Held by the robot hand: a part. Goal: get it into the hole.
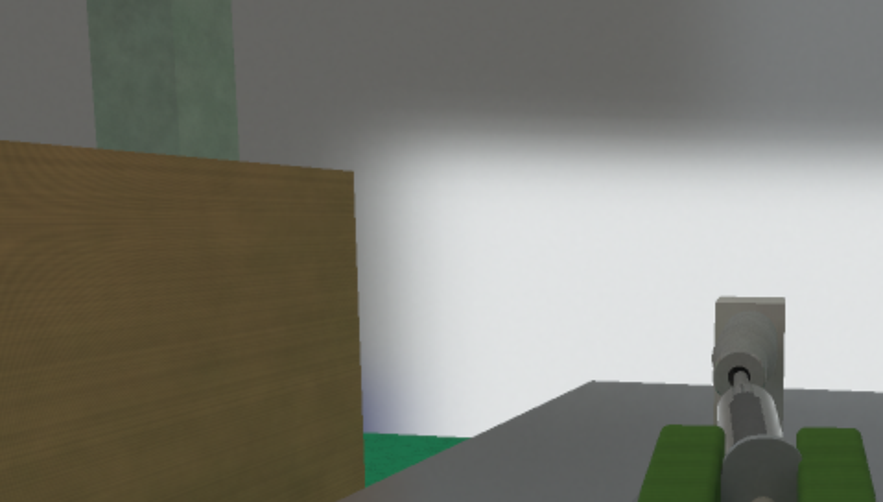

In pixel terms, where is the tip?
(740, 378)
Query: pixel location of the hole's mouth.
(739, 377)
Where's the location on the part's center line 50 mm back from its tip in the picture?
(754, 462)
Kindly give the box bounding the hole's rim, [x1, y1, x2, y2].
[727, 366, 750, 388]
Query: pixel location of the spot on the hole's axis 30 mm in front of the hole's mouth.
(732, 402)
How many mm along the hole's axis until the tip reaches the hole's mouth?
Can't tell exactly from nearly end-on: roughly 0 to 13 mm. A look from the side would settle it.
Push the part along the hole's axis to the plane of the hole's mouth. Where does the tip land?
(740, 377)
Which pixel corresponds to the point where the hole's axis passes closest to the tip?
(738, 378)
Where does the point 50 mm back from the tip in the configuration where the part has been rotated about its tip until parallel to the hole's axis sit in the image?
(728, 424)
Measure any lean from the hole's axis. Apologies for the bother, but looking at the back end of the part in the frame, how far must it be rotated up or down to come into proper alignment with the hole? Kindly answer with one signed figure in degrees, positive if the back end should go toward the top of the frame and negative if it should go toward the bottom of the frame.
+7°
